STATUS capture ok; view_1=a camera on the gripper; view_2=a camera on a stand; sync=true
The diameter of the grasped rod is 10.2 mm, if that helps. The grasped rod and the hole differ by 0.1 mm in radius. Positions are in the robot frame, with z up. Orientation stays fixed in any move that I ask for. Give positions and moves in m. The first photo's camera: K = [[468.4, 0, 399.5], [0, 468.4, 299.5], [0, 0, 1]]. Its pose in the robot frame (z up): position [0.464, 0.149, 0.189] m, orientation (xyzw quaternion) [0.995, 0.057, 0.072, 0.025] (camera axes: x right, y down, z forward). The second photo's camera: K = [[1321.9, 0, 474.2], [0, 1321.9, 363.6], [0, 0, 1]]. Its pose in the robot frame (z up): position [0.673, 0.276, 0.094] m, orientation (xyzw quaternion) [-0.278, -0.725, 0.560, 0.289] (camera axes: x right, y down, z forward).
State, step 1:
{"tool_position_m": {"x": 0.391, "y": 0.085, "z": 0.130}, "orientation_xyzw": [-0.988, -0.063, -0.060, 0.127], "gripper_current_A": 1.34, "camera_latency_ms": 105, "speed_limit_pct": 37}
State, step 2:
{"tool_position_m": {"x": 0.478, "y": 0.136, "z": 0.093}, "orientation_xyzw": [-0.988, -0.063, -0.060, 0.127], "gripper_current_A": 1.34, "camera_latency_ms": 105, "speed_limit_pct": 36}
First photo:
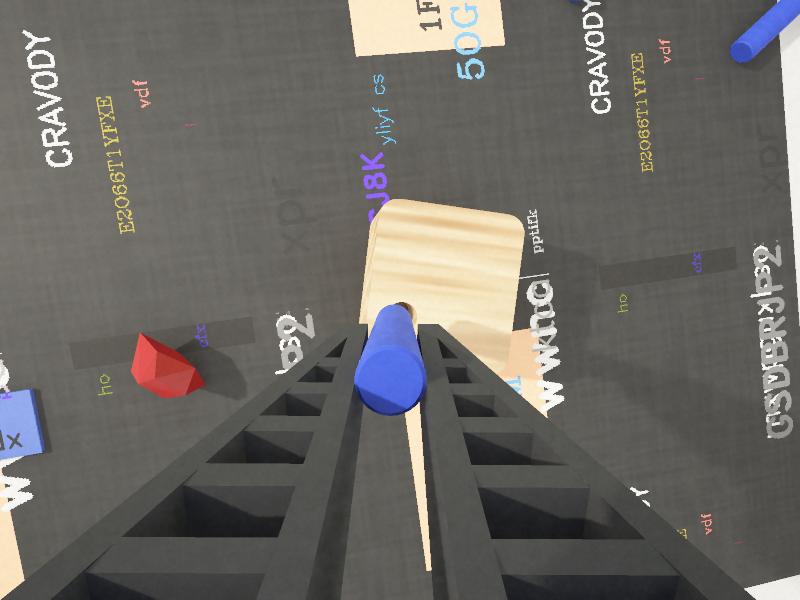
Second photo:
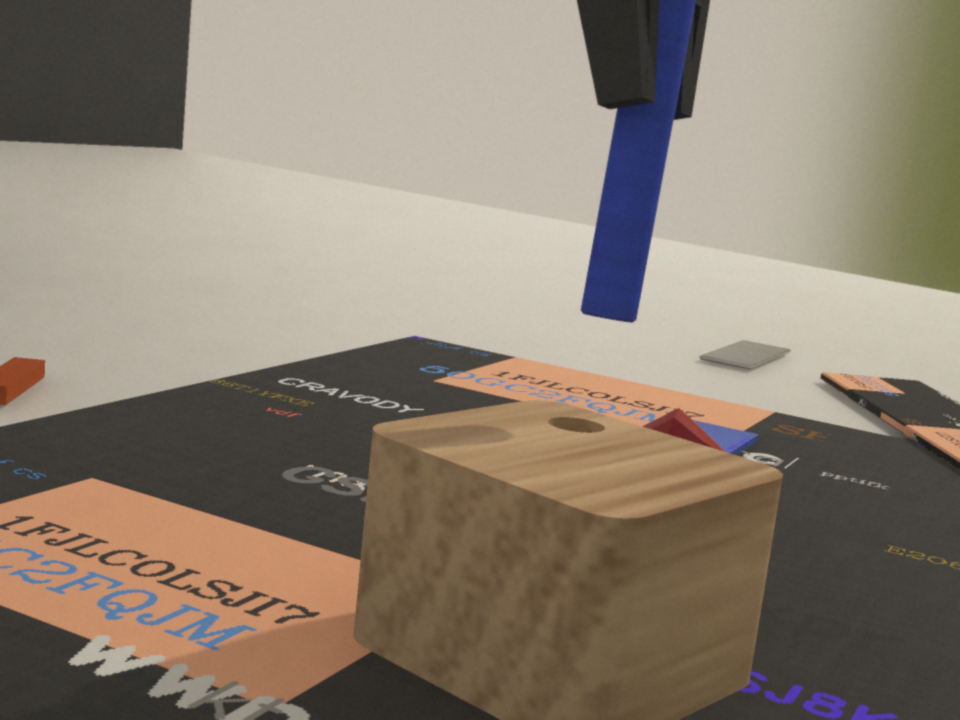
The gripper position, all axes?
{"x": 0.478, "y": 0.136, "z": 0.093}
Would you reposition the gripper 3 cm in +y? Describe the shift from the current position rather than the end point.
{"x": 0.000, "y": 0.030, "z": 0.000}
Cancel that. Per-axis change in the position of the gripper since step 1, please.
{"x": 0.087, "y": 0.051, "z": -0.037}
